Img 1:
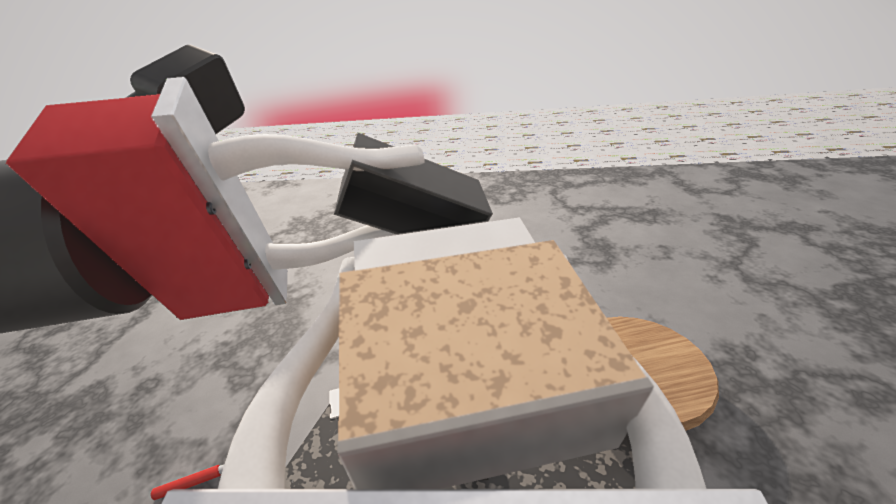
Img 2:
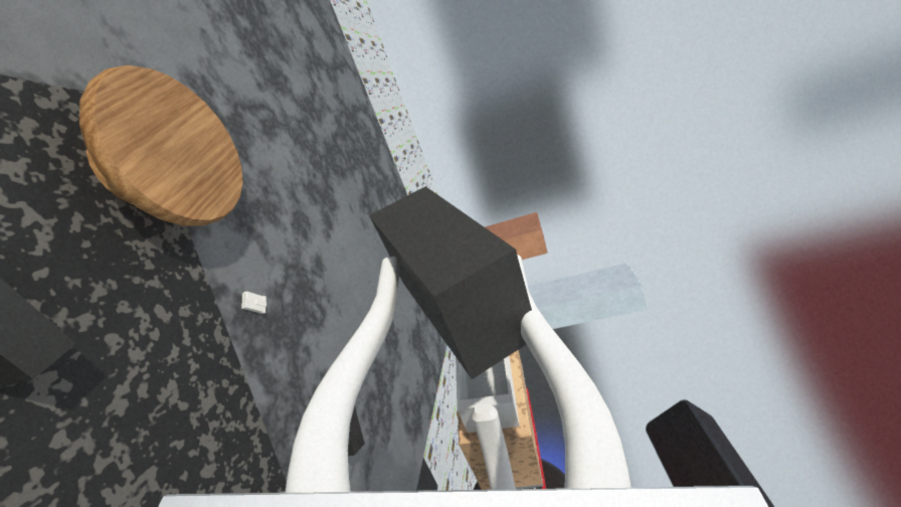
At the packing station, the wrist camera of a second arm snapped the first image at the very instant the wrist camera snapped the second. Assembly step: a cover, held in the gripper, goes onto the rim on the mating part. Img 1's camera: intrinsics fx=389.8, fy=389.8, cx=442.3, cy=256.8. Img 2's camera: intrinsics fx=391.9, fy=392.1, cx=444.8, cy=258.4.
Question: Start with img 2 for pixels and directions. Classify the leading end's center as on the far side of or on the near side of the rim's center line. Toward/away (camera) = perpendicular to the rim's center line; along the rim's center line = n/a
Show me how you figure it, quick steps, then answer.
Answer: Img 2: leading end at (460, 305), rim at (479, 341)
Img 1: leading end at (415, 214), rim at (440, 252)
Let g be the gap along the axis, d the offset away from img 2's camera, and s the offset to the right in img 2
s ≈ -2.8 mm
In img 2 it looks 13.7 mm out along the axis: 0.62 g + 0.79 d + 0.01 s = 13.7
In img 1 it looks 17.6 mm out along the axis: 0.65 g - 0.28 d + 0.7 s = 17.6
Solving: g = 28.1 mm, d = -4.7 mm
Answer: near side

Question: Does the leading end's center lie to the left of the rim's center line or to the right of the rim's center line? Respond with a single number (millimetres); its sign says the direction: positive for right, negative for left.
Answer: -2.8

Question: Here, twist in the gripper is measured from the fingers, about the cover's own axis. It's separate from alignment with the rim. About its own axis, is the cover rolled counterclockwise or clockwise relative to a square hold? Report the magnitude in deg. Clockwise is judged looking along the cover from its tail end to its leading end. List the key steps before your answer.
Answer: Across its leading end, its midline runs from (431, 322) to (488, 288)
Square in the fingers, that would run from (428, 313) to (493, 297)
So it's rolled about 26° counterclockwise
Answer: counterclockwise, 26°

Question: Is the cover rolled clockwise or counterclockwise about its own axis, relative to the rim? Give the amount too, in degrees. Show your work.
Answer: Across its leading end, its midline runs from (431, 322) to (488, 288)
Matched to the rim, that would run from (428, 312) to (493, 298)
So it's rolled about 27° counterclockwise
Answer: counterclockwise, 27°

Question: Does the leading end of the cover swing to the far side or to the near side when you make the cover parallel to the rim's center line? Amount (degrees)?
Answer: far side, 6°

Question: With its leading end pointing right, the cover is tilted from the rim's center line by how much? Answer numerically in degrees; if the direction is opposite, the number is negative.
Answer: +3

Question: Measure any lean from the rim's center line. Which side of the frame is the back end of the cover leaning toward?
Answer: Left
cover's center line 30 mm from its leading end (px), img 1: (412, 182)
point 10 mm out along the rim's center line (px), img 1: (434, 235)
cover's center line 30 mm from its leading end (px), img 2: (432, 237)
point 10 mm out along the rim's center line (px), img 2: (474, 325)
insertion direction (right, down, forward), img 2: [0.24, 0.74, 0.63]
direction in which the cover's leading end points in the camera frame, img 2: [0.31, 0.77, 0.55]
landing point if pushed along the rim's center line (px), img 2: (475, 351)
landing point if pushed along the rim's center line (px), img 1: (426, 258)

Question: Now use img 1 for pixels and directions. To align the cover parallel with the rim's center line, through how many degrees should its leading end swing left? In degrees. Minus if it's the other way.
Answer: -4

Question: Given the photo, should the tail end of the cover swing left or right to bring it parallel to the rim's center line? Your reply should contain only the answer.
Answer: left
